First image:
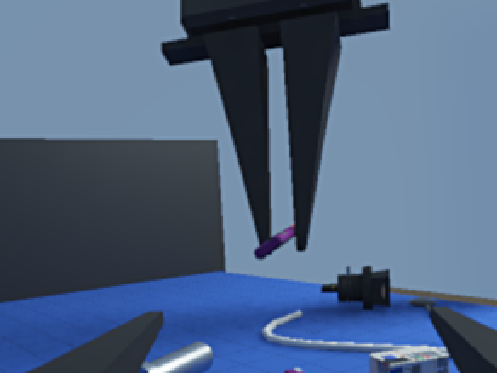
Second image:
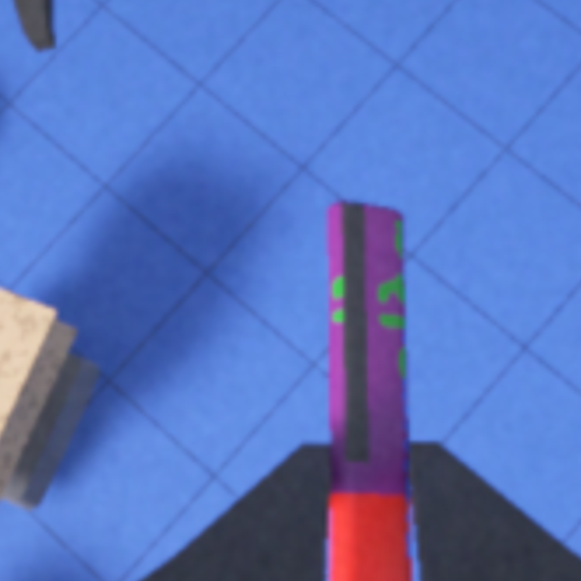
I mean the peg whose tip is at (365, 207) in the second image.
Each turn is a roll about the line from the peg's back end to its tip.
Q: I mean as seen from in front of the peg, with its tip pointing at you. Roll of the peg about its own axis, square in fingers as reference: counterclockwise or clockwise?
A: Counterclockwise
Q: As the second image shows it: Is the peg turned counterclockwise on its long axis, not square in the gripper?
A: No
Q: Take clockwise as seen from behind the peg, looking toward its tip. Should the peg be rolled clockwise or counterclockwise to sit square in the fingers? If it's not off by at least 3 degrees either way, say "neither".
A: Counterclockwise
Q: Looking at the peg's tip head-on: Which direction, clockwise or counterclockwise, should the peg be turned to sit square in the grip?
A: Clockwise
